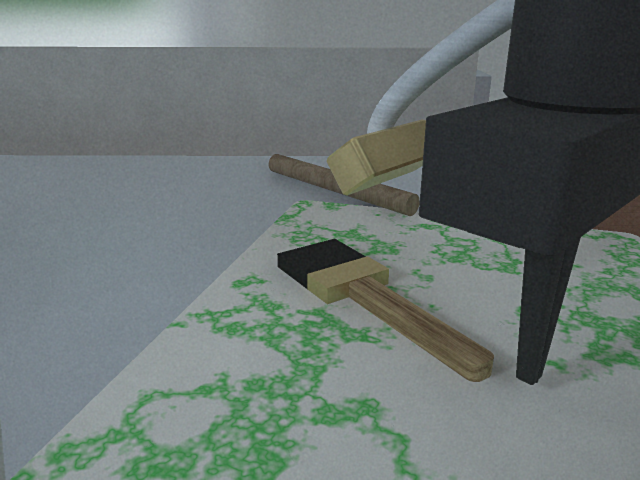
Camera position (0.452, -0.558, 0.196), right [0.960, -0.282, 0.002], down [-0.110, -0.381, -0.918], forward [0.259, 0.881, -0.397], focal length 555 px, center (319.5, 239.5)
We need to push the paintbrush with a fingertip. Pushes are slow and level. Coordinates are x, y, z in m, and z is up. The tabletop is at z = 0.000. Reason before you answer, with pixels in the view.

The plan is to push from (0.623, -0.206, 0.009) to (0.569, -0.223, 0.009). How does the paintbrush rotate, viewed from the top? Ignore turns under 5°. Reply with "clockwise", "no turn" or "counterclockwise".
Center of mass: (359, 286)
Path: (404, 264) to (344, 283)
Looking along the push, its line passes 0.006 m right of the center of mass.
Pushing on the right turns it counterclockwise.
Answer: counterclockwise
